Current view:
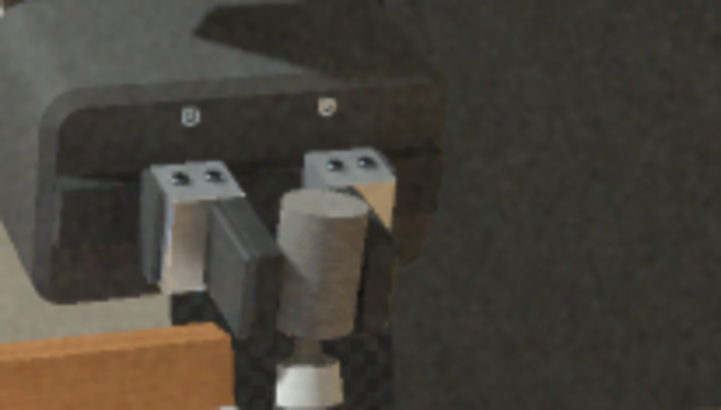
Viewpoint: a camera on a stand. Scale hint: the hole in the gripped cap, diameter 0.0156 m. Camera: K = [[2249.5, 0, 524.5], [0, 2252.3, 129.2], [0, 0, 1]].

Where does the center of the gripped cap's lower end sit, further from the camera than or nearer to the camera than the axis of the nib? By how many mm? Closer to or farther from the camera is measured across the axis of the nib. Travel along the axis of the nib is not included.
Unclear from this view: somewhere between 5.0 mm nearer and 11.0 mm further. I'd look again from closer, or from another side.

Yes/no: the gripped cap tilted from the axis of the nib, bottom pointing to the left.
yes

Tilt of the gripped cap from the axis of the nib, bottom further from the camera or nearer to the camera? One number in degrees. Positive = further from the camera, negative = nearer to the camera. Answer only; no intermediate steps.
9

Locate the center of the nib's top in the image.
[307, 336]

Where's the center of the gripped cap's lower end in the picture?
[310, 324]

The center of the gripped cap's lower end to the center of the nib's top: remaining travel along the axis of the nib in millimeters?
2.4 mm

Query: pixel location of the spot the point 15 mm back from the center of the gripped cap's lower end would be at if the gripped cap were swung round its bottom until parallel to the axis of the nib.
[308, 258]
